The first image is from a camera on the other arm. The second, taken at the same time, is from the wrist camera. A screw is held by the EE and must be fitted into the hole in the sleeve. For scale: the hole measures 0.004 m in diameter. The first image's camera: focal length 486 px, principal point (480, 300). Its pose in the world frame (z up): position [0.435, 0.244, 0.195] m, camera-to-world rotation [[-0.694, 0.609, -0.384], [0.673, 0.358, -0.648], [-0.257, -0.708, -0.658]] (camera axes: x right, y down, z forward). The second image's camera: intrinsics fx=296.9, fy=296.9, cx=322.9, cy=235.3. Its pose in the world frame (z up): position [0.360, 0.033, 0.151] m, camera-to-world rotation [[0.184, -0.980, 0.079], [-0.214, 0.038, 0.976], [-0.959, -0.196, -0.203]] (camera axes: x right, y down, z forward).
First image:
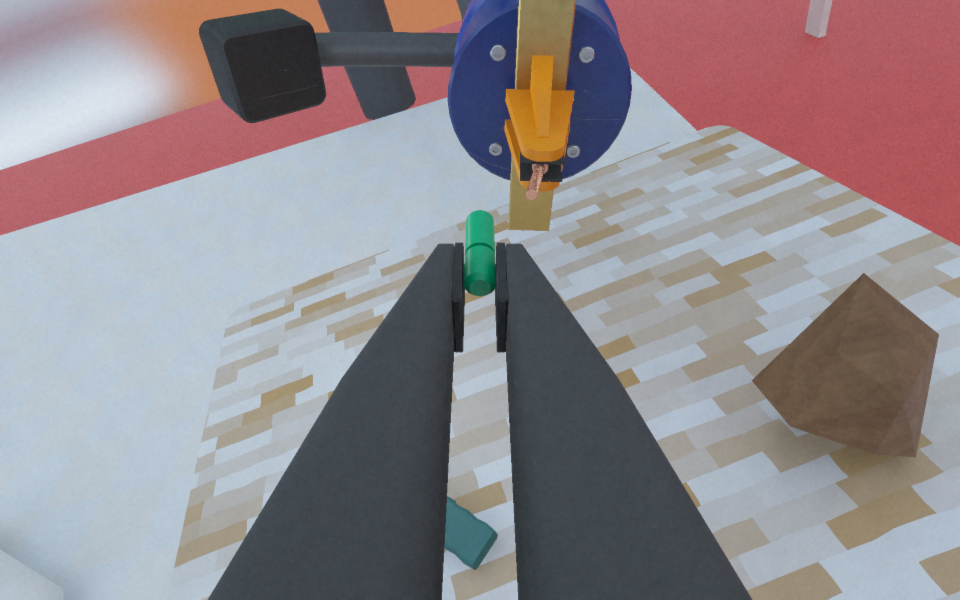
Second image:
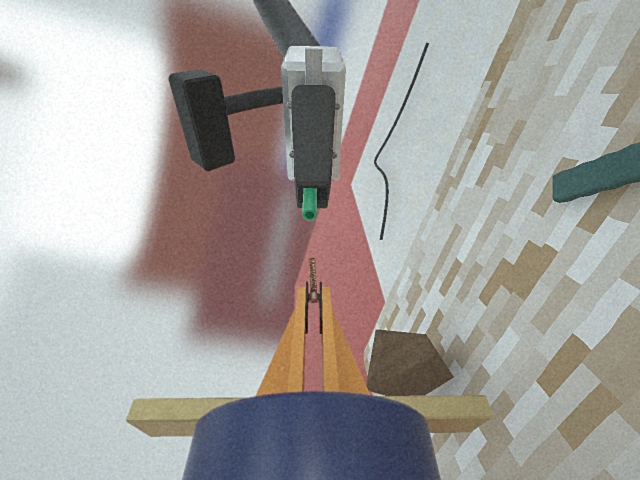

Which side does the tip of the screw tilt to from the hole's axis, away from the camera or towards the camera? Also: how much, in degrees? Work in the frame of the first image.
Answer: 4.4° towards
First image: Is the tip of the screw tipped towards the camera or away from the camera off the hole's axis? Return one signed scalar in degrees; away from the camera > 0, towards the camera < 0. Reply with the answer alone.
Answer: -4.4
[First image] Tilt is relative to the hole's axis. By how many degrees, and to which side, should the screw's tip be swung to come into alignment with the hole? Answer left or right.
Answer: 12.7 degrees, right
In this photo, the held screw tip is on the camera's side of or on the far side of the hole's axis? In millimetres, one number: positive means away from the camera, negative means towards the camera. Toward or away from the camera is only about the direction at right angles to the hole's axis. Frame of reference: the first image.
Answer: 2.5
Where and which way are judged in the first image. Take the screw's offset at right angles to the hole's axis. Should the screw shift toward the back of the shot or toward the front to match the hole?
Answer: Toward the front
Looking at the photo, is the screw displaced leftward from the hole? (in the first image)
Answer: No
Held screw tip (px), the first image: (531, 195)
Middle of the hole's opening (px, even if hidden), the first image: (480, 221)
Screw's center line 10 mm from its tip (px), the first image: (536, 178)
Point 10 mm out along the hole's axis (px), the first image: (480, 198)
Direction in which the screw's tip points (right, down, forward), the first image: [-0.23, 0.63, -0.74]
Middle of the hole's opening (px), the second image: (309, 215)
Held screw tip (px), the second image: (311, 258)
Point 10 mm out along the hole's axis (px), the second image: (309, 229)
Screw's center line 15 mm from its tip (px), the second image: (313, 289)
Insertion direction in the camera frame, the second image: [-0.02, -0.65, 0.76]
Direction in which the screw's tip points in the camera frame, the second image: [-0.06, -0.81, 0.59]
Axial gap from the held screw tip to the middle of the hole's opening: 13.6 mm
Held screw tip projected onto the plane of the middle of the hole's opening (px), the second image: (312, 237)
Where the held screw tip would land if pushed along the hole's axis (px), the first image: (535, 225)
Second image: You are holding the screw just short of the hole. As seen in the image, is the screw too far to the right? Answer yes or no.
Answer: Yes
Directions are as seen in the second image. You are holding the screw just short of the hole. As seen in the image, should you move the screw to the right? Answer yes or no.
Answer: No
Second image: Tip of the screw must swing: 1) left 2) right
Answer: 2
